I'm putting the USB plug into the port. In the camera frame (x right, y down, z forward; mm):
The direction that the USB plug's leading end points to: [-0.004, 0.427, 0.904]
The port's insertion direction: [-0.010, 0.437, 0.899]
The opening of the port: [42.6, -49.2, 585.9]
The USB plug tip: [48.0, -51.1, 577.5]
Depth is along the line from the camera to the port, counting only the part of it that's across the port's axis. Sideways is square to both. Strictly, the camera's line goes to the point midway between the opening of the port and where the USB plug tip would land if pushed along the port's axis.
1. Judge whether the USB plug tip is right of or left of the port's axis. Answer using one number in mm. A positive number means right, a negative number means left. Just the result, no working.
+5.6
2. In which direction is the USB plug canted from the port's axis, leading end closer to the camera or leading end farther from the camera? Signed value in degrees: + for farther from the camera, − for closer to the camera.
+0.7
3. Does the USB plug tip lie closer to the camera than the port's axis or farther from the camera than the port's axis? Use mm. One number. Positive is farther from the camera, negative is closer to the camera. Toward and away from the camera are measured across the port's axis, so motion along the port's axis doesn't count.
-1.1
